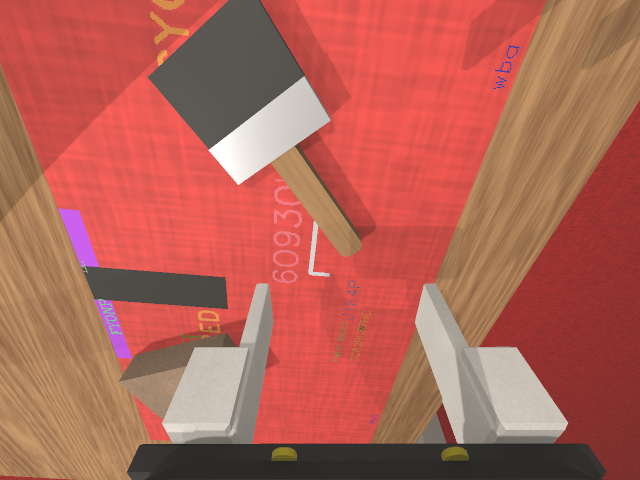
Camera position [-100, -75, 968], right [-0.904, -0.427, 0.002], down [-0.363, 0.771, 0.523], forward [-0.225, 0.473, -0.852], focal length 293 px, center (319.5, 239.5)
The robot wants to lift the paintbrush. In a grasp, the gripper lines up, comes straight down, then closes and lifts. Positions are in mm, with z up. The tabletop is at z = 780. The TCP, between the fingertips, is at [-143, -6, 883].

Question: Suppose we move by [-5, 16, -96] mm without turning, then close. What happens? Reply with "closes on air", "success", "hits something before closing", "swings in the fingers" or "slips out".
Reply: success

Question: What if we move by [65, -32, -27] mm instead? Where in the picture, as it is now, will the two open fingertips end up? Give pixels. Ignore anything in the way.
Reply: [146, 137] and [301, 137]

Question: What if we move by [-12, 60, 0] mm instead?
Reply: [252, 390] and [367, 390]

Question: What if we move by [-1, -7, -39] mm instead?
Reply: [290, 237] and [405, 237]

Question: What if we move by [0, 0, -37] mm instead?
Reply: [282, 249] and [396, 249]

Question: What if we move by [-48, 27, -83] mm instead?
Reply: [338, 267] and [418, 267]

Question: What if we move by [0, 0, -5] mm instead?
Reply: [273, 294] and [414, 294]

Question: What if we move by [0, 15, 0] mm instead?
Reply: [259, 326] and [397, 325]

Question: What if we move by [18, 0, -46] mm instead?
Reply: [250, 227] and [362, 227]
